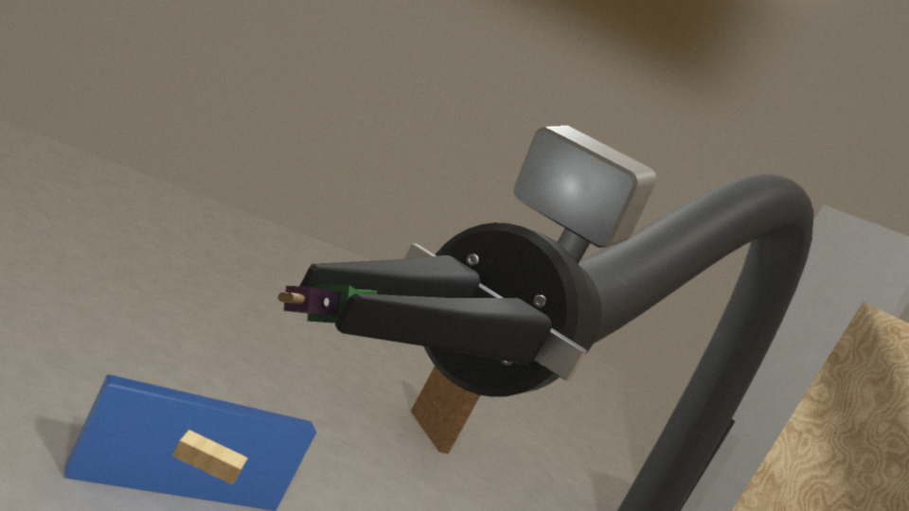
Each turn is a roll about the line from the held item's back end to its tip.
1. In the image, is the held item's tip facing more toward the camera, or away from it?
toward
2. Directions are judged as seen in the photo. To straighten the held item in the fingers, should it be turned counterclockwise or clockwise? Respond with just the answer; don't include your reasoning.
clockwise
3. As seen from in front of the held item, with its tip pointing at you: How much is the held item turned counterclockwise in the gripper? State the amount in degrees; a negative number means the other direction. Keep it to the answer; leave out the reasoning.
+27
